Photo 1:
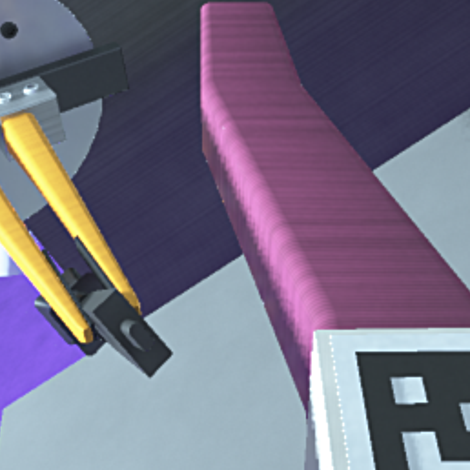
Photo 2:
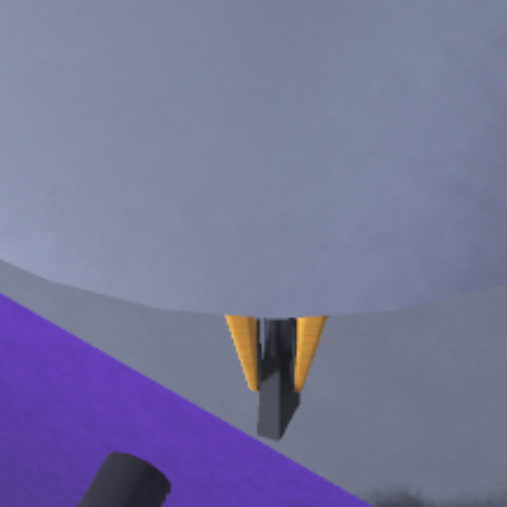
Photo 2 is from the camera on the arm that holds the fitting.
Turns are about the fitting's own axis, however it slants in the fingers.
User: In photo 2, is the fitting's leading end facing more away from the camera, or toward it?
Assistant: Away

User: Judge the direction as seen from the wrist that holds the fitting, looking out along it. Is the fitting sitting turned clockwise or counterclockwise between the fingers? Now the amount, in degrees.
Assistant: Clockwise, 21 degrees

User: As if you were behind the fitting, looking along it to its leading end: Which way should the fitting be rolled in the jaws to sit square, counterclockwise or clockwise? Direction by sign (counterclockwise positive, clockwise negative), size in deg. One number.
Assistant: 21

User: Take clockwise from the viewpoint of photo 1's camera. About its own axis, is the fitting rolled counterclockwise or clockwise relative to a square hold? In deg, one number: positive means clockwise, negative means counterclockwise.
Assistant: -21

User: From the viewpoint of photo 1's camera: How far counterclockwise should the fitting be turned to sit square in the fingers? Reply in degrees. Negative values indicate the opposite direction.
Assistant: -21

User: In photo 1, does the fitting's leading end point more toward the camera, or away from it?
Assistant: Toward
